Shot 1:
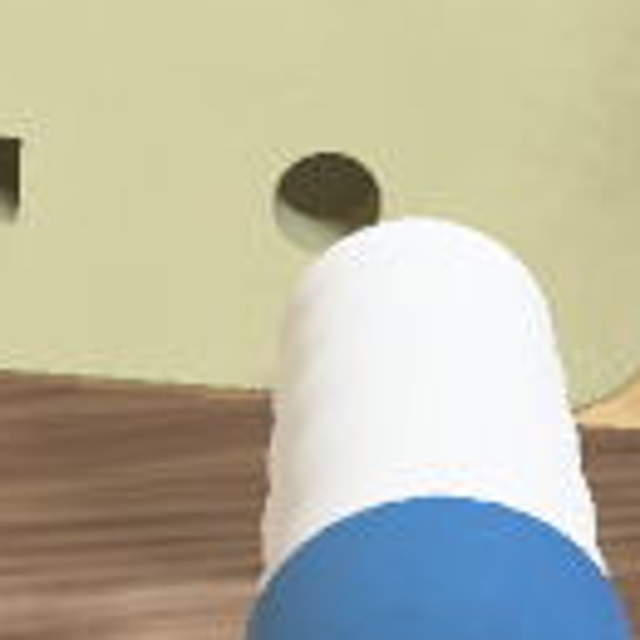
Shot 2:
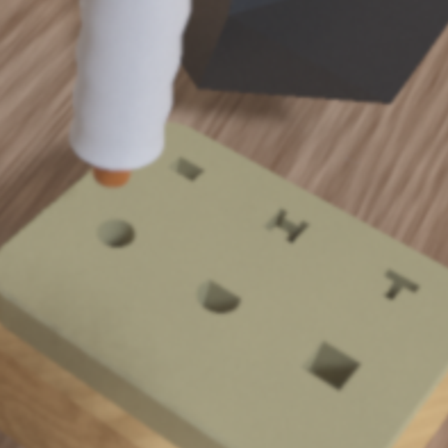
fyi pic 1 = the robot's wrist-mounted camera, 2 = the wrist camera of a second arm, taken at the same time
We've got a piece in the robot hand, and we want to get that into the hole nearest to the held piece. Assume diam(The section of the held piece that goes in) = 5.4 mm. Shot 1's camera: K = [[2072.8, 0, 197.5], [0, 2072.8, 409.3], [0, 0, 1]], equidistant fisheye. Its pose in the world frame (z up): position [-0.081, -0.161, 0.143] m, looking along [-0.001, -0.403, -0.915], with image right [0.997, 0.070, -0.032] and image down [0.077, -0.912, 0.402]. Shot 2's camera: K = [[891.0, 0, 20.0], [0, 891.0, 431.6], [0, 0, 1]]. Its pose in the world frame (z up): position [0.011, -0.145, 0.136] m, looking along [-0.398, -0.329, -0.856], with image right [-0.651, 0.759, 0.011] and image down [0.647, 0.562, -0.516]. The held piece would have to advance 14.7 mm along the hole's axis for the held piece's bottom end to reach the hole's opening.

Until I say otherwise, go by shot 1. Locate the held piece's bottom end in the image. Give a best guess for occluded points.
(412, 299)
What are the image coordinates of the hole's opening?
(327, 204)
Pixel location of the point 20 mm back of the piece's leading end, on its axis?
(425, 478)
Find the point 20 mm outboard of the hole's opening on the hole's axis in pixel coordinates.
(338, 336)
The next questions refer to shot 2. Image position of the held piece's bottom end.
(111, 175)
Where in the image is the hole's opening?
(116, 233)
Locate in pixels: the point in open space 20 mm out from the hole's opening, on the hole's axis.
(131, 130)
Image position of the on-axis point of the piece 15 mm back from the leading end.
(124, 82)
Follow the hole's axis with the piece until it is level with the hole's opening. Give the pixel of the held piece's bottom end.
(102, 247)
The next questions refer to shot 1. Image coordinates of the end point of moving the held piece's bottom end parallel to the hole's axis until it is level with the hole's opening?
(395, 206)
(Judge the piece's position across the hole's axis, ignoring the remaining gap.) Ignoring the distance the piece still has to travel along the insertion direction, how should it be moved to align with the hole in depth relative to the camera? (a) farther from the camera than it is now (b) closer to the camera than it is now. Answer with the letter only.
b
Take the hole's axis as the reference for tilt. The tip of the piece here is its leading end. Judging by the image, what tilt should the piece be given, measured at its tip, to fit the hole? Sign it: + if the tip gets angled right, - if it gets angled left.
-2°
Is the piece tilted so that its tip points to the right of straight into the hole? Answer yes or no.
yes
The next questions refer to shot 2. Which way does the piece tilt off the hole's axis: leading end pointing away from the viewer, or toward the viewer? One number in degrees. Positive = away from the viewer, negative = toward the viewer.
-2
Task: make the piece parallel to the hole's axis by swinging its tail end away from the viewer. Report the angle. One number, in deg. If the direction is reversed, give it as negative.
-2
